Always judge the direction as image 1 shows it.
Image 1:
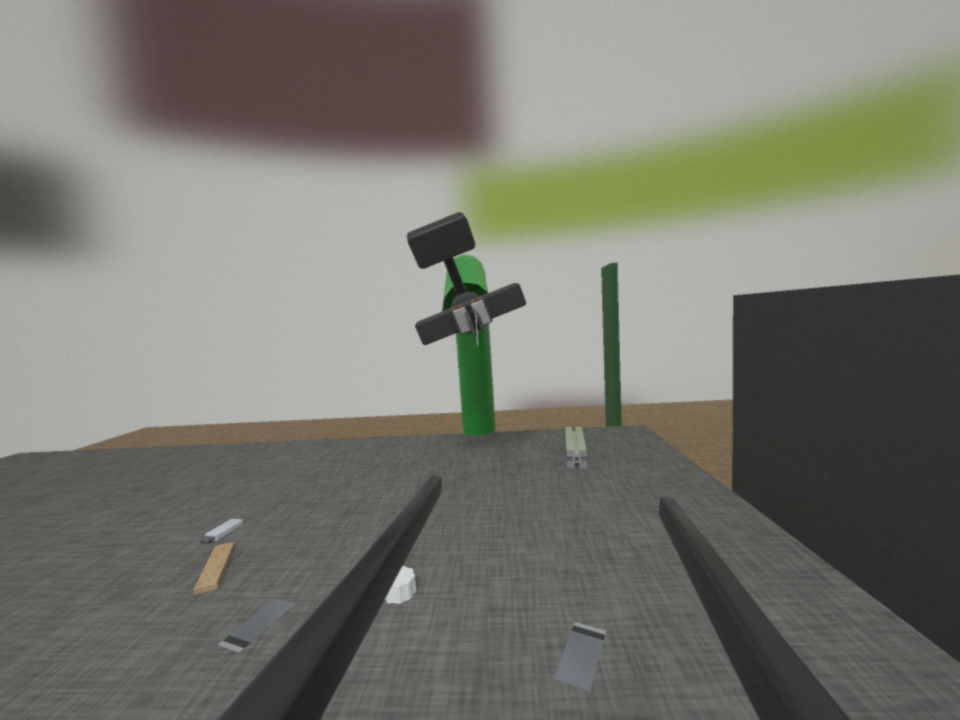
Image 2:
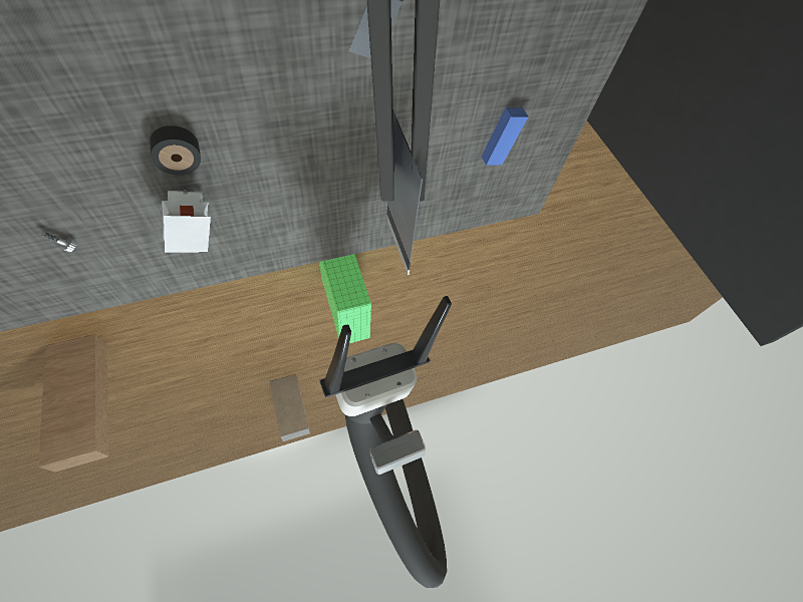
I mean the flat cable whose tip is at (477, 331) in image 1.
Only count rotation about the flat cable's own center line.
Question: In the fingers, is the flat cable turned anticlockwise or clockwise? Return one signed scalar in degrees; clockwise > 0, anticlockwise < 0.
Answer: 19
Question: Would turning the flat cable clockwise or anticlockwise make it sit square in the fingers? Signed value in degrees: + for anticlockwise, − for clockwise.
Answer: 19
